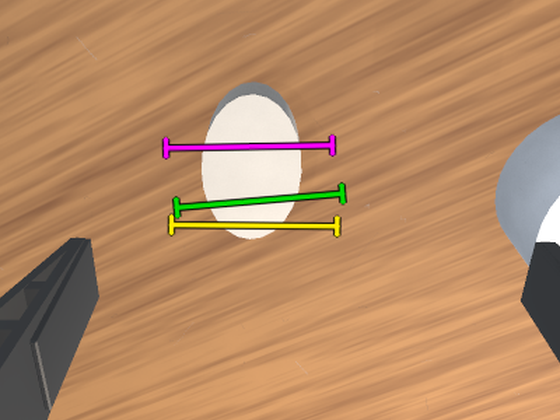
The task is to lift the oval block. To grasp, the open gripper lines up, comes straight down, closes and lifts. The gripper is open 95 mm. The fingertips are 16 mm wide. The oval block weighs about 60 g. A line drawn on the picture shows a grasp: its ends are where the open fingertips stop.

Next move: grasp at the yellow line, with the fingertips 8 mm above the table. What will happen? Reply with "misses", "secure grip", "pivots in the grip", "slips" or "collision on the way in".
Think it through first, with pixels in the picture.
Open fingertips: [171, 224] and [337, 226]
Way in: clear.
The fingers overlap it by 11 mm from their tips.
They meet a corner or a slope.
That's too steep for friction to hold.
Answer: slips
